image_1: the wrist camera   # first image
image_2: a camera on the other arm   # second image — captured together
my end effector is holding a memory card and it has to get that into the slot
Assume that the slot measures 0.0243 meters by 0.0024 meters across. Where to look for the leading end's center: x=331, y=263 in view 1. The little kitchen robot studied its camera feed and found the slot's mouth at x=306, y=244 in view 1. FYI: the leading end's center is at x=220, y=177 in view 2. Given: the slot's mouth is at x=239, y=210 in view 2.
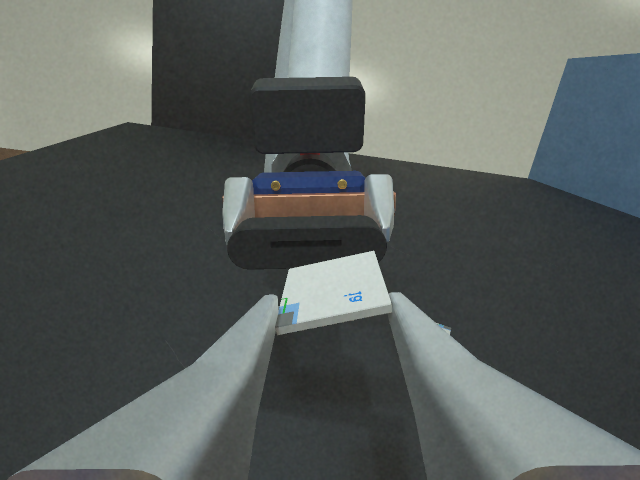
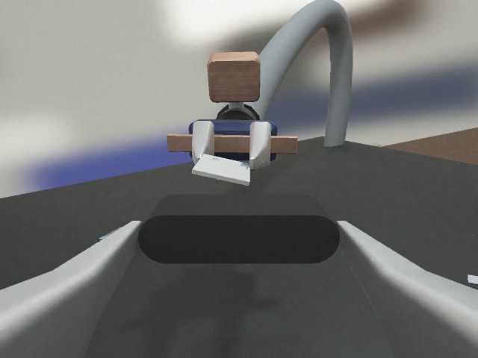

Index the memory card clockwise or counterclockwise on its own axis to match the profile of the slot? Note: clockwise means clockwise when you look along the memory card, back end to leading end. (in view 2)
Clockwise

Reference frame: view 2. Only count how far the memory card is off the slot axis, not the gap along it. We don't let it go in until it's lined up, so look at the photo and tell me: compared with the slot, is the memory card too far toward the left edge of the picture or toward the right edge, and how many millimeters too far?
Toward the left edge, 8 mm

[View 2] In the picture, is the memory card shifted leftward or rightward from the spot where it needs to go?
It's shifted leftward.

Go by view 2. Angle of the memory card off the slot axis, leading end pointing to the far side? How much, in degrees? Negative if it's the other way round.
-1

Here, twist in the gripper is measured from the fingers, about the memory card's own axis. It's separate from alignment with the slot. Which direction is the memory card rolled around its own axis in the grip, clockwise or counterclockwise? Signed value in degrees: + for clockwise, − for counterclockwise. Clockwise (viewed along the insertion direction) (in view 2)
-12

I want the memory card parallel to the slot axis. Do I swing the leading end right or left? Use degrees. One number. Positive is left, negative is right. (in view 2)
-2

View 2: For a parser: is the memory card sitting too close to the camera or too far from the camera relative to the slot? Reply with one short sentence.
It is too close to the camera.

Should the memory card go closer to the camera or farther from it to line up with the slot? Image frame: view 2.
Farther
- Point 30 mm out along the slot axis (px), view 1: x=303, y=276
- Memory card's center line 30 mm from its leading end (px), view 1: x=333, y=315
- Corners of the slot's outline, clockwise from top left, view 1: x=270, y=241, x=341, y=239, x=341, y=246, x=270, y=248
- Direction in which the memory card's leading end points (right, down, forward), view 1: [0.02, -0.30, 0.95]
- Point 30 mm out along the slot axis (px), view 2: x=239, y=182
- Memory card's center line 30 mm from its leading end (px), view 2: x=226, y=161
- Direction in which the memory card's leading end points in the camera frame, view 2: [-0.03, 0.28, -0.96]
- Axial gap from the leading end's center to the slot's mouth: 28 mm
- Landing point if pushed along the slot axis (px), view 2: x=215, y=203
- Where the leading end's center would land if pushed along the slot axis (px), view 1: x=328, y=235
